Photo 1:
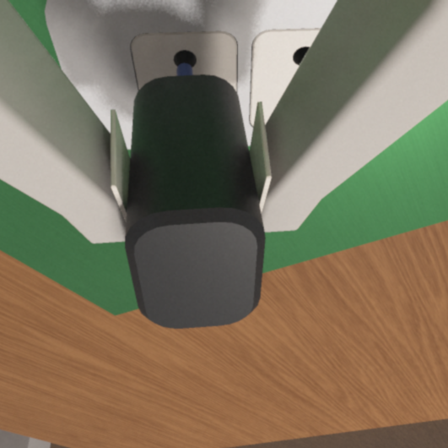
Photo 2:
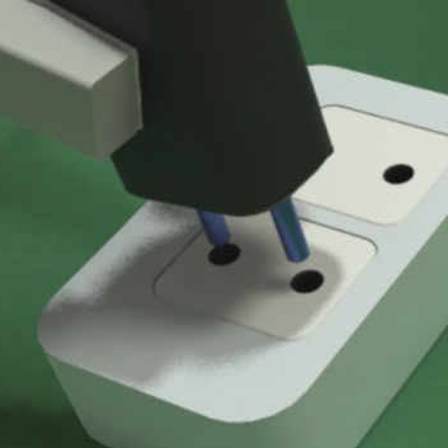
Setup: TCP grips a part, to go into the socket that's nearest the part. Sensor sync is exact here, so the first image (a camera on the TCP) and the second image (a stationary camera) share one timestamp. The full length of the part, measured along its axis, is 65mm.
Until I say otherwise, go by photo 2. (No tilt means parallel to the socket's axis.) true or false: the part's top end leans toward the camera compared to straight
false
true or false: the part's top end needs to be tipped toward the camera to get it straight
true
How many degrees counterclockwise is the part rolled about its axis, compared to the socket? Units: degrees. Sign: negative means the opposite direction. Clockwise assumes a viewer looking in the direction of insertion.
-1
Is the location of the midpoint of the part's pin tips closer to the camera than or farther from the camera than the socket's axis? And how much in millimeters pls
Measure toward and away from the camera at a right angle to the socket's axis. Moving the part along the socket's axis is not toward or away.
0.4 mm closer
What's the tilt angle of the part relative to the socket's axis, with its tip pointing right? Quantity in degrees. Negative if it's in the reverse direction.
3
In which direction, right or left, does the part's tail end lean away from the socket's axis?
Left
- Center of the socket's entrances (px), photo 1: (187,87)
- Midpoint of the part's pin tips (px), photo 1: (186,100)
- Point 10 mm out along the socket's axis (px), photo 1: (186,111)
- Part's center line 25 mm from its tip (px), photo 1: (190,155)
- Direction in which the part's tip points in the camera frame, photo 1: [-0.08, -0.73, 0.68]
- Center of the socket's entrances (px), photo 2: (265,267)
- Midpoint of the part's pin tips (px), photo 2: (259,249)
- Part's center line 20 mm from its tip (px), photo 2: (223,154)
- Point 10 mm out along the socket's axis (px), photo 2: (252,227)
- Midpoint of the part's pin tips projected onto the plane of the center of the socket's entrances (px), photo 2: (265,269)
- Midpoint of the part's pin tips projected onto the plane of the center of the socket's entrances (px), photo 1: (186,88)
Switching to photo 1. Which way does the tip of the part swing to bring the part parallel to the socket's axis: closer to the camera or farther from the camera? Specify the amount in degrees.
9 degrees closer
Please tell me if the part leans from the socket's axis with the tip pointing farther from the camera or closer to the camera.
Farther
